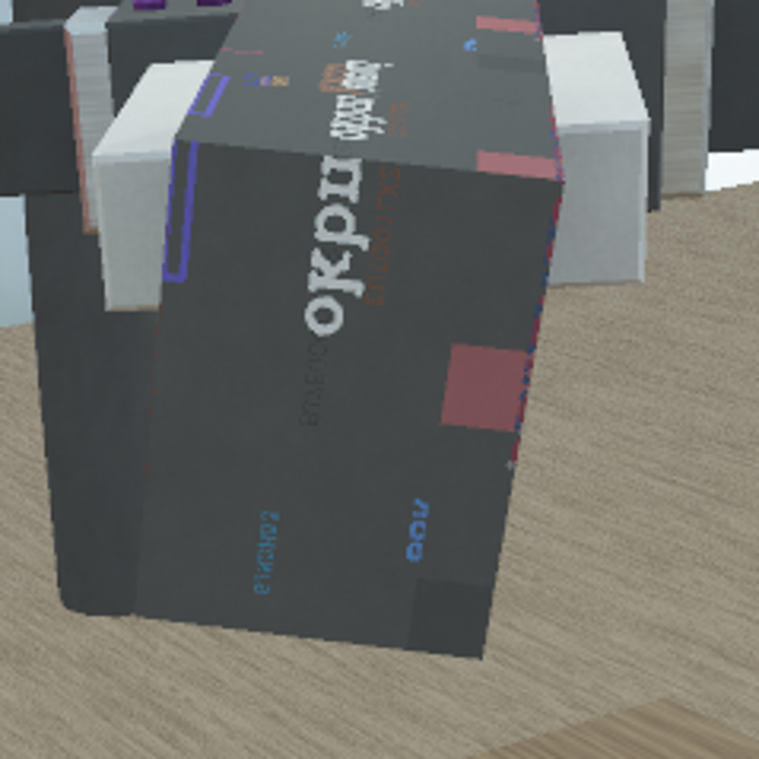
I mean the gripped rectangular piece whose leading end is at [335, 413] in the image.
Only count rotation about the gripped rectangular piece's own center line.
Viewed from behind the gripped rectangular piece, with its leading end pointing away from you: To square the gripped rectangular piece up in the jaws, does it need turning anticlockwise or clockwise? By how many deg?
9° clockwise
